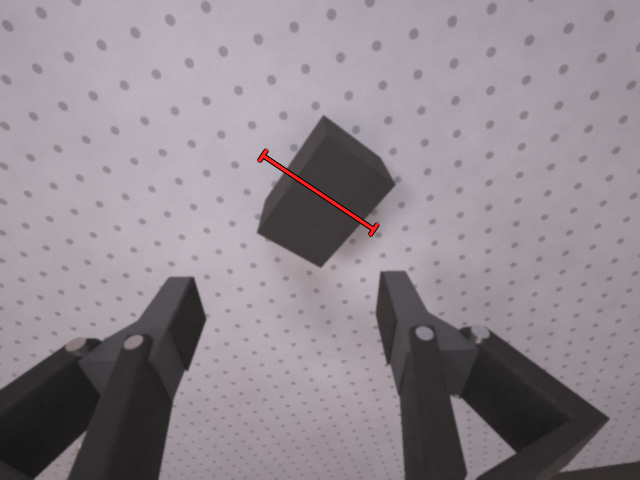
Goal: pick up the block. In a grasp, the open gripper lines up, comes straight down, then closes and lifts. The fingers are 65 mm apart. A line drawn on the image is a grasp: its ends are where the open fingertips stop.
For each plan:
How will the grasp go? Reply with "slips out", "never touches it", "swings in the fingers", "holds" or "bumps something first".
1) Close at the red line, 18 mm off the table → holds
